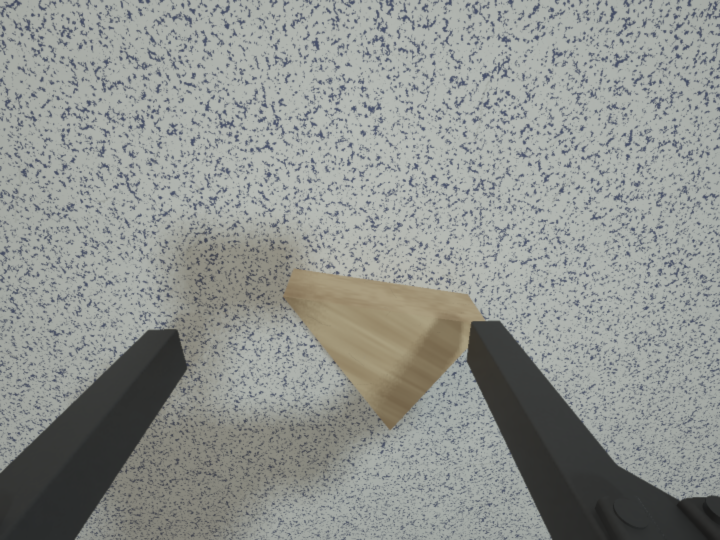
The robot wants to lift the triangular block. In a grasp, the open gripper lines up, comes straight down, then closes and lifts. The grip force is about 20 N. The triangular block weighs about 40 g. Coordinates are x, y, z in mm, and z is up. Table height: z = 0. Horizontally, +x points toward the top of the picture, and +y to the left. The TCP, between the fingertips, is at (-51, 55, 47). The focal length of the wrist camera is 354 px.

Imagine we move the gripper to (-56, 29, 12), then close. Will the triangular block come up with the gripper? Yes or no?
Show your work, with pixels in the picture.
Open fingertips: (282, 308) and (503, 303)
Their height above the table: 12 mm
Way in: clear.
The fingers overlap it by 15 mm from their tips.
Width at the pads: 74 mm
Once gripped, the pads press on it about 15° from head-on.
Weight: about 40 g
Center of mass: (386, 336), 15 mm horizontally from the middle of where it's gripped
The pads can hold that.
Answer: Yes

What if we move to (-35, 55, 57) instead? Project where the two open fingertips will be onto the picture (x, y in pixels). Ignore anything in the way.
(157, 323) and (484, 315)

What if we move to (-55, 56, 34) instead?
(198, 336) and (454, 329)

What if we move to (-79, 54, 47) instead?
(202, 412) and (463, 405)
